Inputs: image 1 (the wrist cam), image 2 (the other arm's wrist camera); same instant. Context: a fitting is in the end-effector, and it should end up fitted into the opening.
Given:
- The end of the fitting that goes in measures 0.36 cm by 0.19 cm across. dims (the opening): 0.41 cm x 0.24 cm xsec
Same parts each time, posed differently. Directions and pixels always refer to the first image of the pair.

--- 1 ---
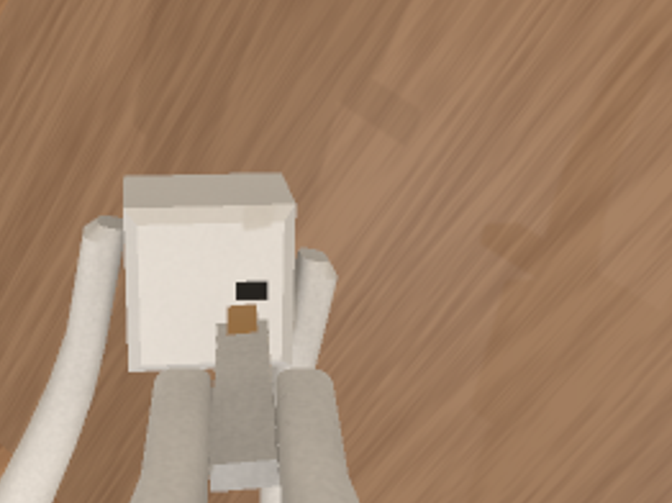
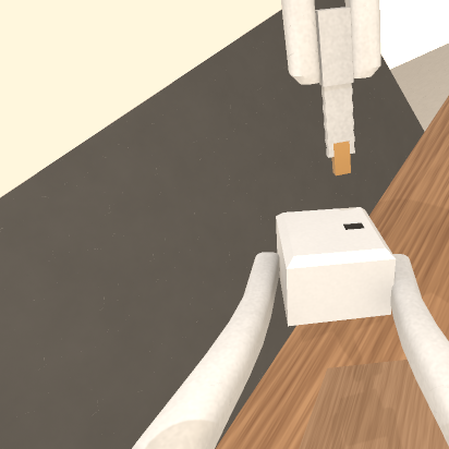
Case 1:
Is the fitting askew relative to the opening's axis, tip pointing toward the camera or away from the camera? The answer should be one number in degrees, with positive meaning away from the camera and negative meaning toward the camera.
-1

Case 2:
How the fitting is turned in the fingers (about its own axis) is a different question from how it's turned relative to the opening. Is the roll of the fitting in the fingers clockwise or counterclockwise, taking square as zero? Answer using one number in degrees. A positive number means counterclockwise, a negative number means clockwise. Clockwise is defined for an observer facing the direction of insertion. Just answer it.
6

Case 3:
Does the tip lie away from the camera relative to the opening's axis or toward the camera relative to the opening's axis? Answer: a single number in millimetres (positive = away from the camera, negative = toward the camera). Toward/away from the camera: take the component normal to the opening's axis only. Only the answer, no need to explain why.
-3.1

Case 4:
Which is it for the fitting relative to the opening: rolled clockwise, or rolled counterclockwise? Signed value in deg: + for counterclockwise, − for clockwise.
6

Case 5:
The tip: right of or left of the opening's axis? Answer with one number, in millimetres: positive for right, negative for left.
-1.8

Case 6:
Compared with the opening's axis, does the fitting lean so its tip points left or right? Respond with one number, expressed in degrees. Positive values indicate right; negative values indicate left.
6
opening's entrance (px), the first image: x=252, y=290

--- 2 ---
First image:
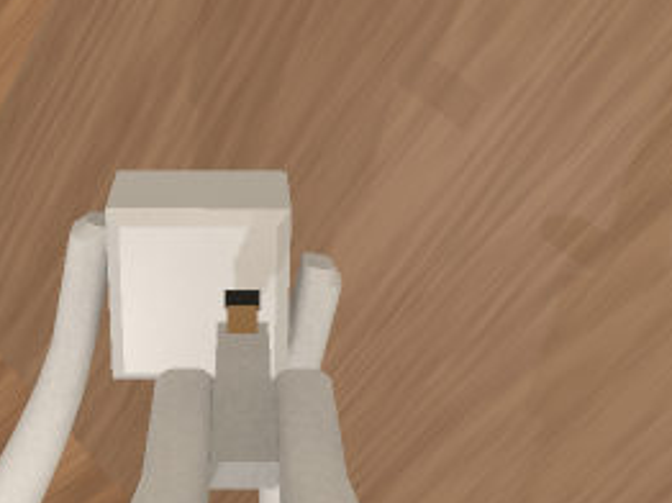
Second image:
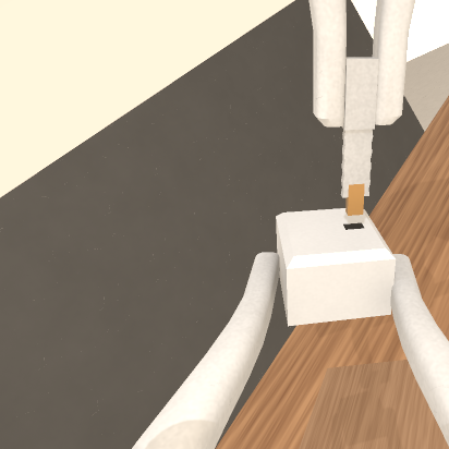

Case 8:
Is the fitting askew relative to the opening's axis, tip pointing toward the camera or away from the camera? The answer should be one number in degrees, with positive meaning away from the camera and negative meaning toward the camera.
0

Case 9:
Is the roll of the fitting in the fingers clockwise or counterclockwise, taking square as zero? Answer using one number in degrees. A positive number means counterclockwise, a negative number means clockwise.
0

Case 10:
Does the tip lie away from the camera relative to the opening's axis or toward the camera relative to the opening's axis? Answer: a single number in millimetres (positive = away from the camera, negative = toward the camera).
0.0

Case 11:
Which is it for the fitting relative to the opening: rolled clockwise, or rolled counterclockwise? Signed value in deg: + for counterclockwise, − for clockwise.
0

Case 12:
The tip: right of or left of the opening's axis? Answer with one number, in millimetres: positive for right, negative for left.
0.0

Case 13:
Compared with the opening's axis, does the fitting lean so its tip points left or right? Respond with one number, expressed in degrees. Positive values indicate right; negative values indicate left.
0
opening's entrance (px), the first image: x=242, y=299

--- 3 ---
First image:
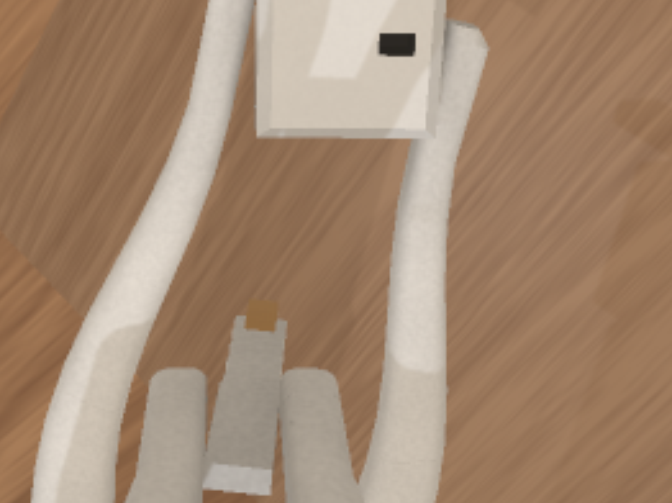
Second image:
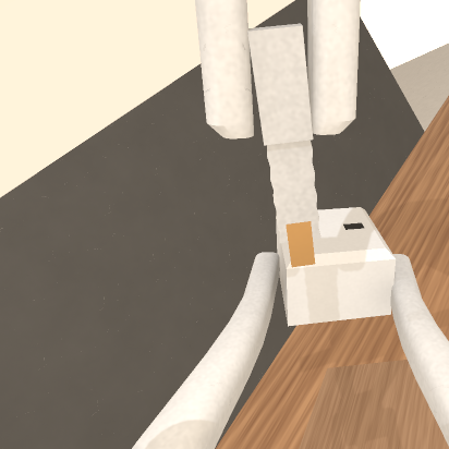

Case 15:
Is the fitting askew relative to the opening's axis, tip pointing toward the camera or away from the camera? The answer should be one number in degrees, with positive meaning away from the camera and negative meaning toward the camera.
0

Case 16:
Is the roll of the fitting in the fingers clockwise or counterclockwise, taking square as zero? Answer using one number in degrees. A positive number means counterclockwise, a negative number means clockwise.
-3

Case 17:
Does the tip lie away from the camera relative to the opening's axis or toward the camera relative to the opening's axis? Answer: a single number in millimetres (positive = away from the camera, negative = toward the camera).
24.7

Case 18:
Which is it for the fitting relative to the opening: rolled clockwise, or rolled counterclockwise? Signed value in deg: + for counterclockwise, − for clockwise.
-3

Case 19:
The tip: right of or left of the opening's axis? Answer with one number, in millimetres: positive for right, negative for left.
-23.4

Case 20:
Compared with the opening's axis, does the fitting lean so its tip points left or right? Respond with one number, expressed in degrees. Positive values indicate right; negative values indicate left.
6
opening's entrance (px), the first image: x=397, y=44
